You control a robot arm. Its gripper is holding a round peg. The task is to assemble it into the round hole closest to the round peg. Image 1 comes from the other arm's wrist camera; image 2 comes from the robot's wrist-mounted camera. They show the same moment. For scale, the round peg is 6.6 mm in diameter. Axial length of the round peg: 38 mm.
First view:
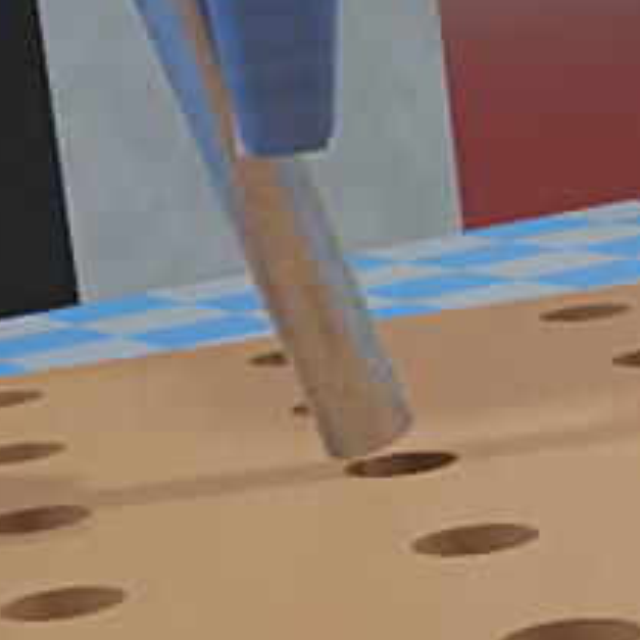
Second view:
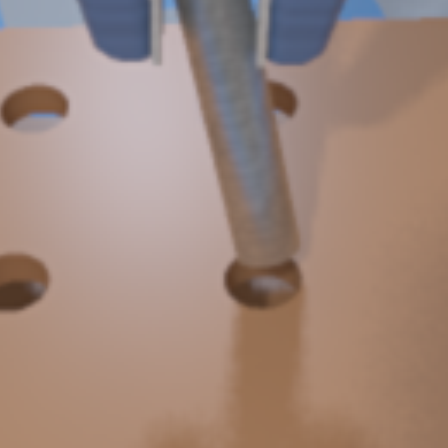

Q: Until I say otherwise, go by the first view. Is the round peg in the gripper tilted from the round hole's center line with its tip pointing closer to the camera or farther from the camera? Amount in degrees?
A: Farther, 14°
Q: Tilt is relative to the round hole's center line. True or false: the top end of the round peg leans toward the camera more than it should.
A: True
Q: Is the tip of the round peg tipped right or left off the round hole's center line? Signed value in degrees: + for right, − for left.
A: +14
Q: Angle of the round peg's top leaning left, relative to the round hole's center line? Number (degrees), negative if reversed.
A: +14
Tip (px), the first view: (369, 434)
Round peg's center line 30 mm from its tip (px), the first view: (209, 48)
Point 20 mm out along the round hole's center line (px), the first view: (367, 179)
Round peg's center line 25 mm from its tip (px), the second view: (214, 4)
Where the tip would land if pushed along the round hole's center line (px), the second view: (268, 264)
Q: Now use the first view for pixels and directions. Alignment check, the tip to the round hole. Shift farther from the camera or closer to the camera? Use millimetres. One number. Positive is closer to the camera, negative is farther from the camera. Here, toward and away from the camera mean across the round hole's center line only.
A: 0
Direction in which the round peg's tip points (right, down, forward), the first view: [0.38, 0.83, 0.42]
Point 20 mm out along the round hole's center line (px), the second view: (261, 126)
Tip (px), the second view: (268, 249)
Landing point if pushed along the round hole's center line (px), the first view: (373, 466)
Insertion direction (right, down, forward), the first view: [0.13, 0.96, 0.23]
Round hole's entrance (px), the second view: (262, 278)
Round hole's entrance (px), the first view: (400, 464)
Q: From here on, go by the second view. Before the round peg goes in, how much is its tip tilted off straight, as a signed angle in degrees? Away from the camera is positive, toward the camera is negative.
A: -16°
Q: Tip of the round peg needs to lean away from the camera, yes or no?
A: Yes
